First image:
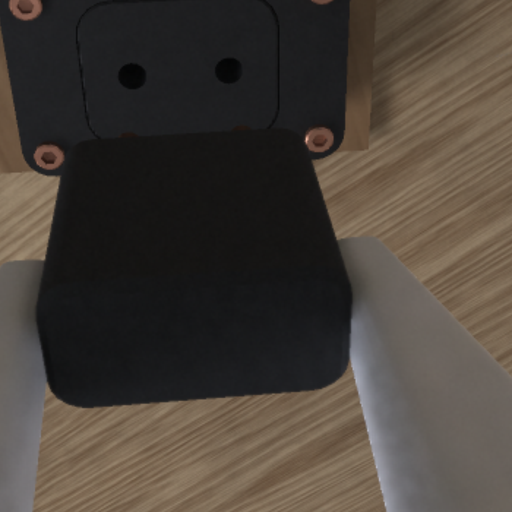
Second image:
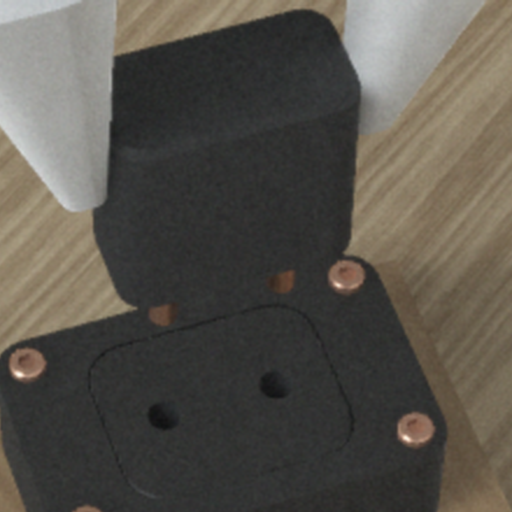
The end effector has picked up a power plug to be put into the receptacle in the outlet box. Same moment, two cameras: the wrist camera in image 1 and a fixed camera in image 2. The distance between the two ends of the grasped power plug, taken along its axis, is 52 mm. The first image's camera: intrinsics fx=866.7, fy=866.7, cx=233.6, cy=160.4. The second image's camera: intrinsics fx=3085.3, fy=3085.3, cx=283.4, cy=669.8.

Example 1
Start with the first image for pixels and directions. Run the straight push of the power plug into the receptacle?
Yes. It's lined up and straight, so slide it straight in.
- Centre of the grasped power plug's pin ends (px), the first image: x=185, y=138
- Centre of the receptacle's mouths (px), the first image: x=180, y=73
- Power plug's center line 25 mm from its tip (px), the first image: x=190, y=220
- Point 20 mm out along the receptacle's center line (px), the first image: x=183, y=119
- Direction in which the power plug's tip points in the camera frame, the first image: [-0.08, -0.49, 0.87]
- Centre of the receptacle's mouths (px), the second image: x=220, y=399
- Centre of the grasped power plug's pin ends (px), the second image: x=222, y=299
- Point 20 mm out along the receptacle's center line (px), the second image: x=221, y=327
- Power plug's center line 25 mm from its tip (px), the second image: x=222, y=198
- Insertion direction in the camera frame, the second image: [-0.02, 0.49, 0.87]
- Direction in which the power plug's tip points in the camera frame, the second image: [-0.02, 0.49, 0.87]
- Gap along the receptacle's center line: 27 mm
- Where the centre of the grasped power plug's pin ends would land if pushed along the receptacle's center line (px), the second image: x=221, y=399
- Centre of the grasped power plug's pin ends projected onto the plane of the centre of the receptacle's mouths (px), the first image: x=181, y=73
